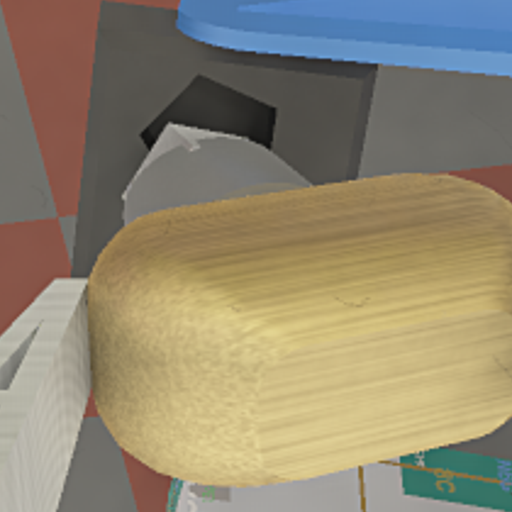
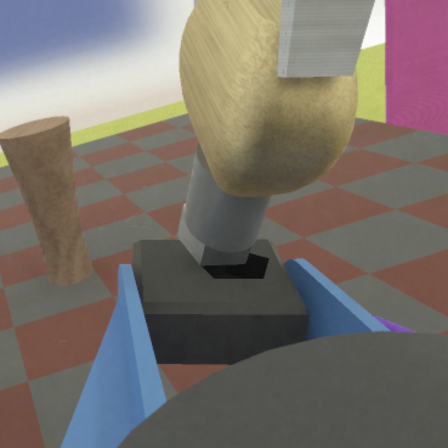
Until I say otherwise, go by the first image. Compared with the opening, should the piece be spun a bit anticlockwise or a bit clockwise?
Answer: clockwise

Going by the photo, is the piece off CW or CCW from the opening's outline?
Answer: It's off 9° CCW.

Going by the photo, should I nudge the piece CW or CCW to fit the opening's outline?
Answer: Nudge it 9° CW.

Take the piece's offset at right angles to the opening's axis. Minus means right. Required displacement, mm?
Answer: -3.4 mm

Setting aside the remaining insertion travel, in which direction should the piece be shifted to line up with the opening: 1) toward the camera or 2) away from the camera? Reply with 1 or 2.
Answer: 1

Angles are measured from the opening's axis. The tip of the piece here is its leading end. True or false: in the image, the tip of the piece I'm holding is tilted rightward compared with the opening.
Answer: False

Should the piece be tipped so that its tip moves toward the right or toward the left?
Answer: Its tip should move toward the right.
